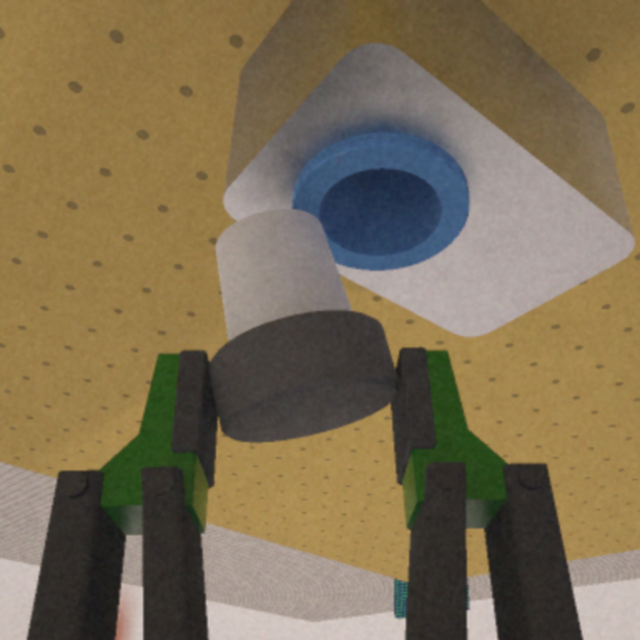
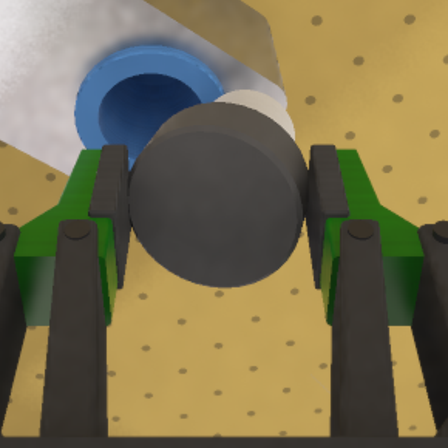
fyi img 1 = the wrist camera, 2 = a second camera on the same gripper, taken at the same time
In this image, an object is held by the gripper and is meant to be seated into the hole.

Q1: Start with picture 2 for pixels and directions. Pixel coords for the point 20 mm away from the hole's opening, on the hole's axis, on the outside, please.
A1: (149, 166)
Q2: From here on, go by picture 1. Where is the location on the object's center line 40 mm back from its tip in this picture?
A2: (311, 412)
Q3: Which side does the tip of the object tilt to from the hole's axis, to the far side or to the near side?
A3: near side
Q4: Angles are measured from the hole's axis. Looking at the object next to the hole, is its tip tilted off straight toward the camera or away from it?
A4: Its tip is tilted off toward the camera.
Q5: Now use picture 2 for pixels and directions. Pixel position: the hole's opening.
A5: (151, 119)
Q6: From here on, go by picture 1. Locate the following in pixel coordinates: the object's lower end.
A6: (269, 240)
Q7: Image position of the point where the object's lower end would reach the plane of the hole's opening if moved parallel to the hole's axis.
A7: (271, 212)
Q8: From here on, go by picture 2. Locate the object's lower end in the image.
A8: (247, 134)
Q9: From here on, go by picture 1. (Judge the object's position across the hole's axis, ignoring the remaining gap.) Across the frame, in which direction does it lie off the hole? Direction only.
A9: left
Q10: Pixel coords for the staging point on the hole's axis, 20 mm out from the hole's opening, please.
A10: (380, 287)
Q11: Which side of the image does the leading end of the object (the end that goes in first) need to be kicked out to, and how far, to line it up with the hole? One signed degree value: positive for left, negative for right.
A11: -16°
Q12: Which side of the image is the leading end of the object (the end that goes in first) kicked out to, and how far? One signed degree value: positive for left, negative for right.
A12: 16°
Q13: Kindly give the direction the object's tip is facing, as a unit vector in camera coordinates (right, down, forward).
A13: [-0.24, -0.93, 0.27]
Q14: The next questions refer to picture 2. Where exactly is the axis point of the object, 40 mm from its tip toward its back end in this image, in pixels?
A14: (211, 209)
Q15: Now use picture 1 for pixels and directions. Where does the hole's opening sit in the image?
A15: (379, 215)
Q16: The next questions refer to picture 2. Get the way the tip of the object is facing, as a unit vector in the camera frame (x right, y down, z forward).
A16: [0.22, -0.32, 0.92]
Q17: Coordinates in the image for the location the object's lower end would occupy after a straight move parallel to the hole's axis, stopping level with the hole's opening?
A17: (245, 116)
